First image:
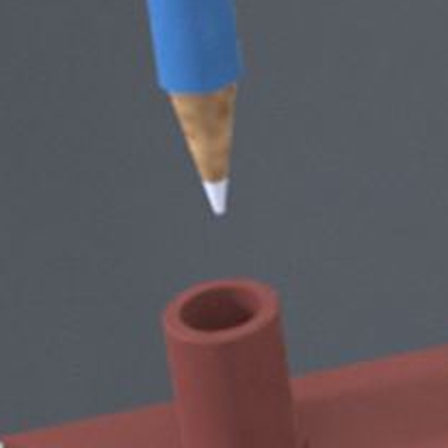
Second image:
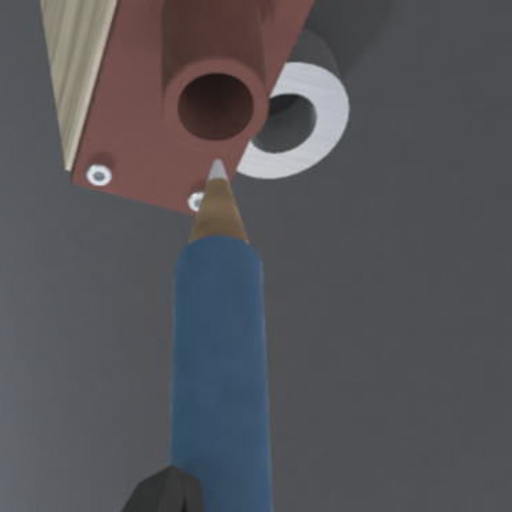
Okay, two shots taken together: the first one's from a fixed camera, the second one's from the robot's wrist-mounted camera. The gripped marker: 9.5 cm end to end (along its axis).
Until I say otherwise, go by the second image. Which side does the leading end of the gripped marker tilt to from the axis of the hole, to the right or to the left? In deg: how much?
2° right
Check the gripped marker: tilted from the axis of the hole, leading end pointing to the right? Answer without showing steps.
yes
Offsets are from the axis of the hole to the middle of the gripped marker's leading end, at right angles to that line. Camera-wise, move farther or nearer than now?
Farther
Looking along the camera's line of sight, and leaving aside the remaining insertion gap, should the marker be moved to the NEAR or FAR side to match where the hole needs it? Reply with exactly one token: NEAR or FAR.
FAR
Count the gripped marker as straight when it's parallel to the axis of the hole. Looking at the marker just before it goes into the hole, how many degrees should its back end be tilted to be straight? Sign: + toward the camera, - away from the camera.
-2°
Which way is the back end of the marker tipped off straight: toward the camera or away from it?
The back end is tipped toward the camera.
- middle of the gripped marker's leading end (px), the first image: (219, 211)
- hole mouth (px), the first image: (220, 308)
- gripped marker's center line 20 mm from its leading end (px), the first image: (205, 105)
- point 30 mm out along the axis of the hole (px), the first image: (197, 156)
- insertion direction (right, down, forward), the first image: [0.05, 0.90, 0.44]
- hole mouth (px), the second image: (215, 108)
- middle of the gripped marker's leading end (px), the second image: (217, 162)
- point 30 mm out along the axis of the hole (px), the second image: (223, 225)
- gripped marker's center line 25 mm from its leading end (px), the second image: (218, 267)
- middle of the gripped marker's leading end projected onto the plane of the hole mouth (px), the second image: (213, 94)
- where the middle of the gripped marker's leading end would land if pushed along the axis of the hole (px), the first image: (233, 302)
